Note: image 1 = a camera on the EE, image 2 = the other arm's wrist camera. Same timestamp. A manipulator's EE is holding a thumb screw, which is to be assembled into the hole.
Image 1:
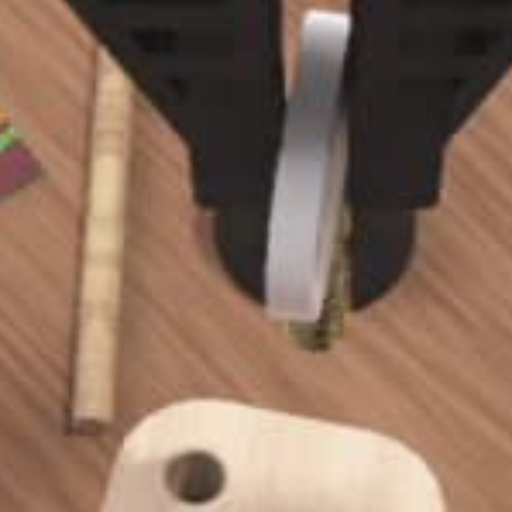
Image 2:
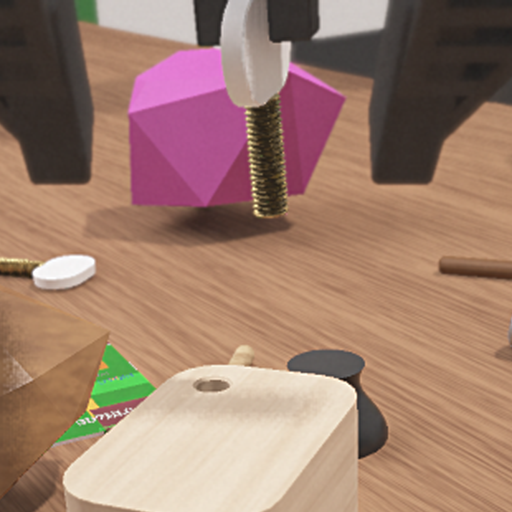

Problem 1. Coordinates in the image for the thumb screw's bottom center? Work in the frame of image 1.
[315, 324]
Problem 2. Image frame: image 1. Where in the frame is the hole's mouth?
[196, 475]
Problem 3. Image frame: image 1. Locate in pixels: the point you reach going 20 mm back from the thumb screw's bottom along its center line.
[314, 213]
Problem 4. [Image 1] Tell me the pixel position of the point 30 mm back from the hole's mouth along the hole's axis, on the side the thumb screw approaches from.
[184, 344]
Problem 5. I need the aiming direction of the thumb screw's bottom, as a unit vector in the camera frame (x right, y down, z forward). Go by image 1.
[0.00, 0.26, 0.96]
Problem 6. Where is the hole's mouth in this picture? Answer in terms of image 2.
[212, 384]
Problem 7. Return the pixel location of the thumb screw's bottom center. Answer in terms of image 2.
[271, 212]
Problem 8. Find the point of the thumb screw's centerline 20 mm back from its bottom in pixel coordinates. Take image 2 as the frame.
[261, 89]
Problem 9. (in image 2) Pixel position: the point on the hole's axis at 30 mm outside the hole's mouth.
[201, 220]
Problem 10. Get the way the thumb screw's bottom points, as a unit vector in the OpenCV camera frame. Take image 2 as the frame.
[0.10, 0.86, 0.50]
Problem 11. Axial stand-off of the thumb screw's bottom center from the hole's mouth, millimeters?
30.9 mm
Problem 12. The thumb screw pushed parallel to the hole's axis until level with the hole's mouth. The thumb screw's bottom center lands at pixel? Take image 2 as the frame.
[278, 382]
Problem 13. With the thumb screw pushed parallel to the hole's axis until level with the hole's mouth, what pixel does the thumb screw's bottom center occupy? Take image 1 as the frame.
[307, 462]
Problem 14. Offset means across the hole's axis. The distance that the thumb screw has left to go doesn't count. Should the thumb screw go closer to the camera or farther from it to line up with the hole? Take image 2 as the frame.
Farther
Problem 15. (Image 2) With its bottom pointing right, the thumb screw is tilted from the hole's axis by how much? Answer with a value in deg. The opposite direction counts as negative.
2
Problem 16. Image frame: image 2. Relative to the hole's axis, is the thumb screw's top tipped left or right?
left
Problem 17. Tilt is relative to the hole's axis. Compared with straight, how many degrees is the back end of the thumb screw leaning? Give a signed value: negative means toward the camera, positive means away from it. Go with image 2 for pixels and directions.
-2°
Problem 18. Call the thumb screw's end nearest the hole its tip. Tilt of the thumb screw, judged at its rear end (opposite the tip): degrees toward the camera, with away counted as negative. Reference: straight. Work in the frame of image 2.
2°
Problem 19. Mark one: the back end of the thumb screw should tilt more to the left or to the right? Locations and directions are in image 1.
right
